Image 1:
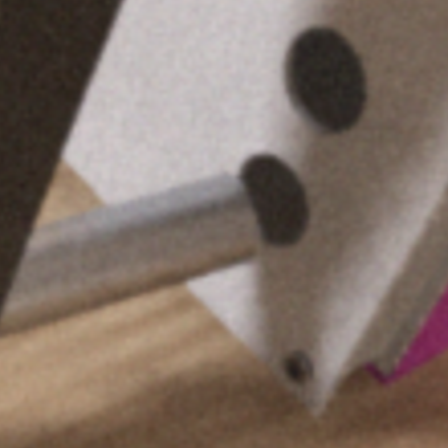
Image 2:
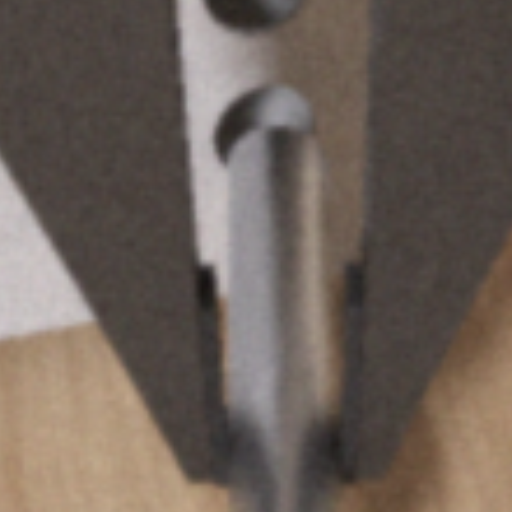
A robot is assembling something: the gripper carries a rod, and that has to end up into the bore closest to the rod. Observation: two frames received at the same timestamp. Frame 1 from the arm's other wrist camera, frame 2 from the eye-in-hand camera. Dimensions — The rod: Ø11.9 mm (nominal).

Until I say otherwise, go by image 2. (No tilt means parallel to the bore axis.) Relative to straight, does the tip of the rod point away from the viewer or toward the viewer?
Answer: toward
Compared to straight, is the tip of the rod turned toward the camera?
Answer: Yes
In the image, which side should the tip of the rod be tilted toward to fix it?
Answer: Left
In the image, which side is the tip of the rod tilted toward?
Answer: Right
